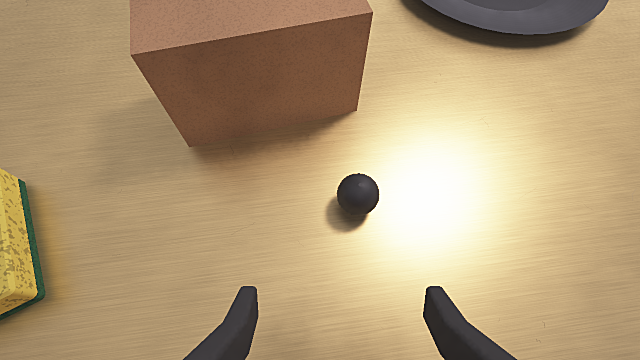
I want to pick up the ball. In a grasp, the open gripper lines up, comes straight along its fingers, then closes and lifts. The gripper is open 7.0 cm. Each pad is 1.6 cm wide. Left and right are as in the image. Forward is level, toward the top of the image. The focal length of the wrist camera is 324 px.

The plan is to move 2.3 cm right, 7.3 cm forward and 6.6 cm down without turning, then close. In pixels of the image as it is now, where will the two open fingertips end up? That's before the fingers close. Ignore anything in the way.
[314, 205] and [413, 205]

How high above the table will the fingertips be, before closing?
1.3 cm

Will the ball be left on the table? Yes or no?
No

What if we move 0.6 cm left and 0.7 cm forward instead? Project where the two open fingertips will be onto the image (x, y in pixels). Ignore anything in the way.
[245, 285] and [407, 285]

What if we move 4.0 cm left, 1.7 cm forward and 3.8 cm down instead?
[199, 278] and [327, 278]

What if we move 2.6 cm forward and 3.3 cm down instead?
[271, 260] and [399, 260]

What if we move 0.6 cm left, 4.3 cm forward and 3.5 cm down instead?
[263, 231] and [384, 232]

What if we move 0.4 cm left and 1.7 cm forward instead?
[251, 261] and [409, 261]

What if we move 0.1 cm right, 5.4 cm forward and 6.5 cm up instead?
[242, 97] and [461, 98]

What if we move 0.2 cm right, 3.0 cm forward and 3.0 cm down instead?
[275, 250] and [403, 250]

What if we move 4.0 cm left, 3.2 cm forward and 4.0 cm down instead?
[203, 252] and [325, 252]
